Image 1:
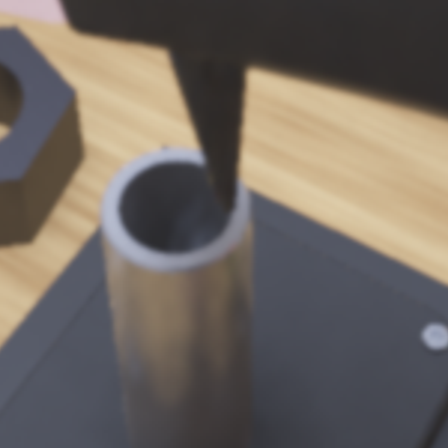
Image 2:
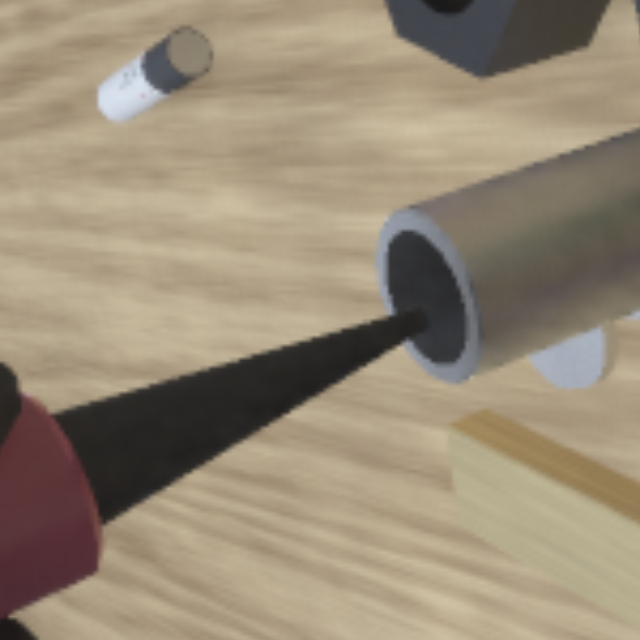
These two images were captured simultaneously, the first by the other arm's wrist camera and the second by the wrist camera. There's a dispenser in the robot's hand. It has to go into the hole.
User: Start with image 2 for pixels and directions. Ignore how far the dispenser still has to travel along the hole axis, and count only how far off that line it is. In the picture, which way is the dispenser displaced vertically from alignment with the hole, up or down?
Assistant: Down
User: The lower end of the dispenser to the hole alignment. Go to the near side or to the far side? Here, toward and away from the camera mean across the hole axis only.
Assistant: far side
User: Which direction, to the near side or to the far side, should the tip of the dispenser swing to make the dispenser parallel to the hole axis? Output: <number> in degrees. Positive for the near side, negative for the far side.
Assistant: -3
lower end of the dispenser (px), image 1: x=228, y=205
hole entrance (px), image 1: x=175, y=205
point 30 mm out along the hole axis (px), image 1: x=164, y=37
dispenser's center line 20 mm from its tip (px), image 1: x=214, y=98
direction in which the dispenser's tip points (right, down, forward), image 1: [0.10, 0.73, 0.68]
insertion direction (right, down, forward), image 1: [0.04, 0.75, 0.66]
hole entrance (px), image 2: x=425, y=298
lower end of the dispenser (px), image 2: x=422, y=318
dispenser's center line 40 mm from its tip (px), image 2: x=41, y=485
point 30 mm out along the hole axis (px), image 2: x=161, y=396
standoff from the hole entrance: 5.2 mm
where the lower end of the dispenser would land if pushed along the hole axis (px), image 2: x=465, y=301
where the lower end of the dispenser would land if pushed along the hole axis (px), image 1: x=228, y=232
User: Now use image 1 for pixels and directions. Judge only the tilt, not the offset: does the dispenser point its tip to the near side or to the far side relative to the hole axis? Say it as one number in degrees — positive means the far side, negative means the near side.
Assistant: 2
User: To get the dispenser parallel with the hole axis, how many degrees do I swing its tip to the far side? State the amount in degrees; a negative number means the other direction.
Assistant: -2
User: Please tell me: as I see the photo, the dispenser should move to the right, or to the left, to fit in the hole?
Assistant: To the left
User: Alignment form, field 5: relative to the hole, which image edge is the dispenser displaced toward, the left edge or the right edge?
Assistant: Right edge
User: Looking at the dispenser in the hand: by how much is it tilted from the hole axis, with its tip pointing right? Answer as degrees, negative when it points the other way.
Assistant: 3
